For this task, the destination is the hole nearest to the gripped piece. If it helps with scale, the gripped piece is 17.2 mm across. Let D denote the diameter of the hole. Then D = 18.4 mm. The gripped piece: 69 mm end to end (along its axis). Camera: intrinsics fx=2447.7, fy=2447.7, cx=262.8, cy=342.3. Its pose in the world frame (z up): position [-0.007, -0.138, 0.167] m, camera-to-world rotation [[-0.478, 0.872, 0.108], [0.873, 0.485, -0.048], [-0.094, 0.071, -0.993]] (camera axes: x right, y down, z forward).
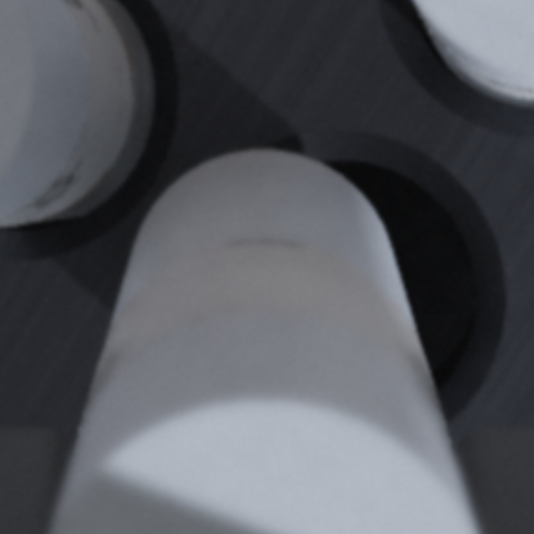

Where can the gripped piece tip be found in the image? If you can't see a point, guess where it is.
[262, 278]

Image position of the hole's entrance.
[337, 298]

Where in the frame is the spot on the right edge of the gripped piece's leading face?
[380, 277]

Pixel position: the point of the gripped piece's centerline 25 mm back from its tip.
[262, 363]

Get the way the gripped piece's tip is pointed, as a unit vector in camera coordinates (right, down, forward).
[0.00, -0.21, 0.98]

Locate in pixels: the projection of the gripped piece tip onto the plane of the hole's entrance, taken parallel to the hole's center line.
[266, 276]

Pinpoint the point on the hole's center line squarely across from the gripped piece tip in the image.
[334, 300]

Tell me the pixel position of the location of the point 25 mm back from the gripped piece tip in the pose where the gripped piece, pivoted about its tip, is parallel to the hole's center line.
[219, 299]

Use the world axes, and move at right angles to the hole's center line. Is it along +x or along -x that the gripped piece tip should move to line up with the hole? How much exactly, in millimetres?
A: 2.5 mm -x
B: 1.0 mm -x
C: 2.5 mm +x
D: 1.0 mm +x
B

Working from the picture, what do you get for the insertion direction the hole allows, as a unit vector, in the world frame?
[0.00, 0.00, -1.00]

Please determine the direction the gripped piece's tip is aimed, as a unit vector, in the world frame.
[-0.08, -0.15, -0.99]

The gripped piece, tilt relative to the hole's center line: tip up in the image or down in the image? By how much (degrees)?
8° up

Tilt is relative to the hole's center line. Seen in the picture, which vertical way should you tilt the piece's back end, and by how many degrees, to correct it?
Up, 8°

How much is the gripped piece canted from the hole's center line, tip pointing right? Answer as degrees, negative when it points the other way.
-5

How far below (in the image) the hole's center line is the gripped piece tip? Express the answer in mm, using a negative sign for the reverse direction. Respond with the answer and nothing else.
-1.4
